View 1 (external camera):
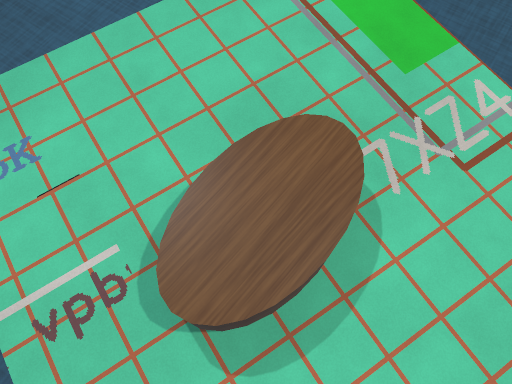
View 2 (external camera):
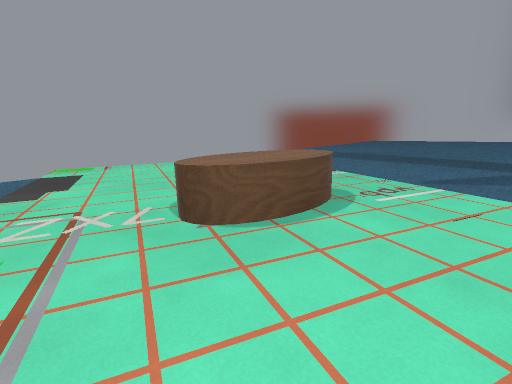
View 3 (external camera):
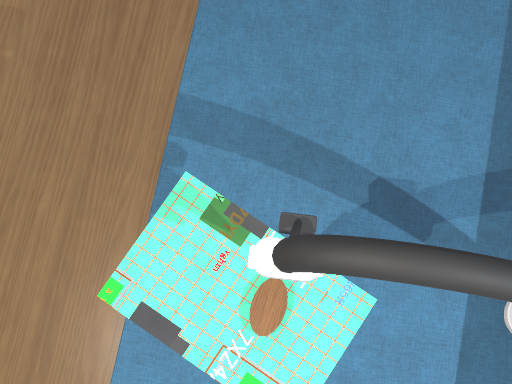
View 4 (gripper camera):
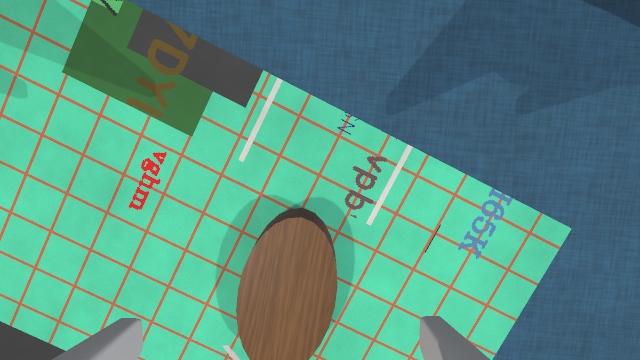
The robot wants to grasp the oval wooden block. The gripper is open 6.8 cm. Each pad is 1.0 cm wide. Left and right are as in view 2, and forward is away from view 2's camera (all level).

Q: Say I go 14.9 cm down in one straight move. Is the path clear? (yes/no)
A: yes
